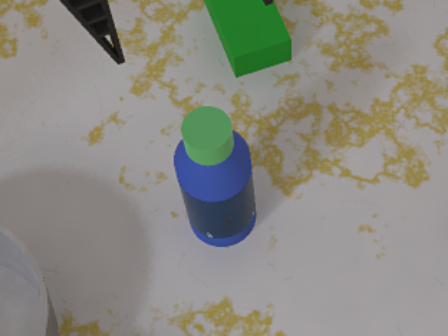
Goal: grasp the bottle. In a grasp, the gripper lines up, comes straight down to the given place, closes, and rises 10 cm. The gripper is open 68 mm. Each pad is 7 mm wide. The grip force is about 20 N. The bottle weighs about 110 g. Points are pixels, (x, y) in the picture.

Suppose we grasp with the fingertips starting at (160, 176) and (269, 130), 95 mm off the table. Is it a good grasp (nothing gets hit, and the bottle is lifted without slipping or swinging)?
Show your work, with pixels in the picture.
Way in: clear.
The fingers overlap it by 23 mm from their tips.
Width at the pads: 30 mm
Once gripped, the pads press on it about 30° from head-on.
Weight: about 110 g
Center of mass: (216, 182), 5 mm horizontally from the middle of where it's gripped
The pads can hold that.
Answer: Yes.
